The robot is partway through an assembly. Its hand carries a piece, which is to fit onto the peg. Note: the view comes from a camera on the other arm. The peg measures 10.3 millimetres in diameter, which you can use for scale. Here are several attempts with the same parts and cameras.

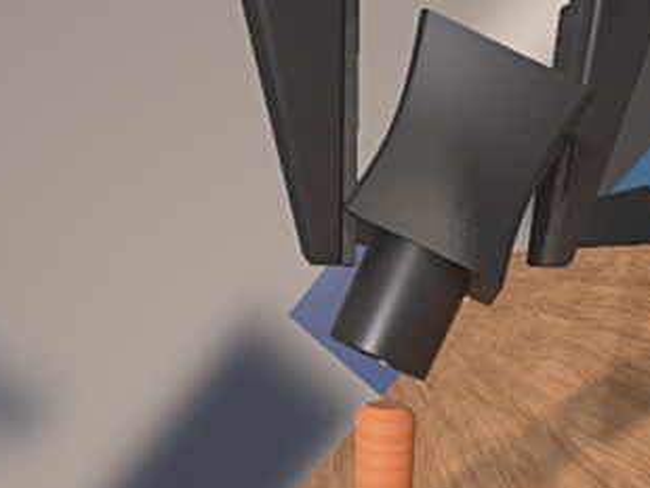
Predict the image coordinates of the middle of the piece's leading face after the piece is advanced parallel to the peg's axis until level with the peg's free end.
[375, 402]

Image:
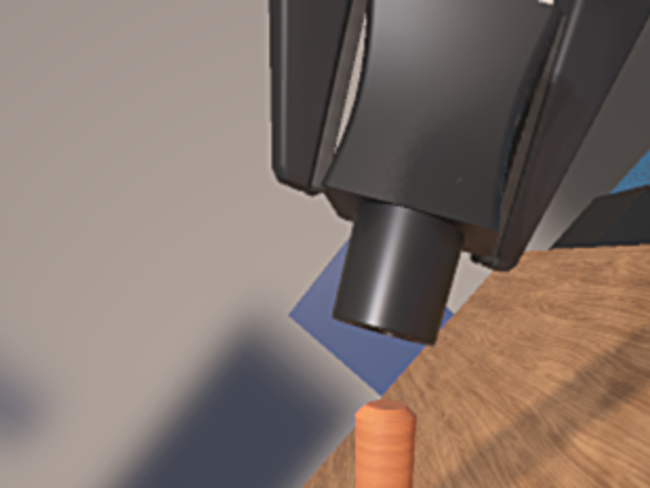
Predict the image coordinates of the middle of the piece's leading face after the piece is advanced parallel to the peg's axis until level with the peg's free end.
[381, 401]

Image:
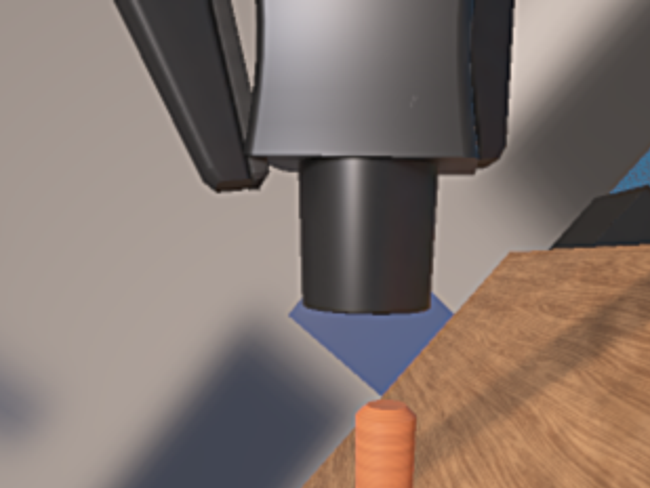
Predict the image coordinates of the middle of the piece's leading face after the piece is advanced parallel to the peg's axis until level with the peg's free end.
[364, 424]

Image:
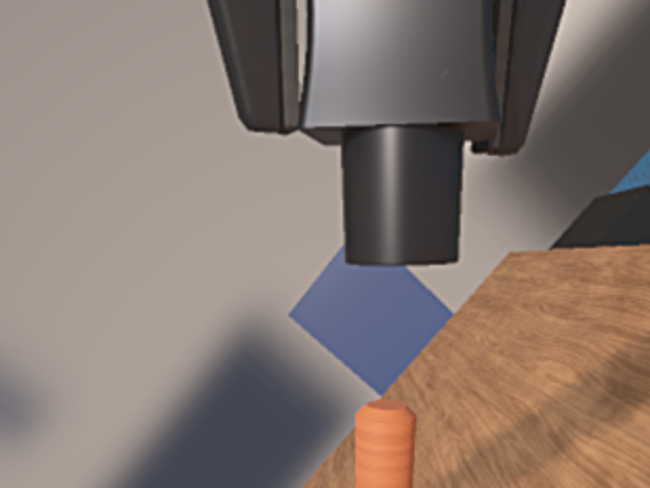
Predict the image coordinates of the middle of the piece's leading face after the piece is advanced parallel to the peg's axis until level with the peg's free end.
[396, 402]
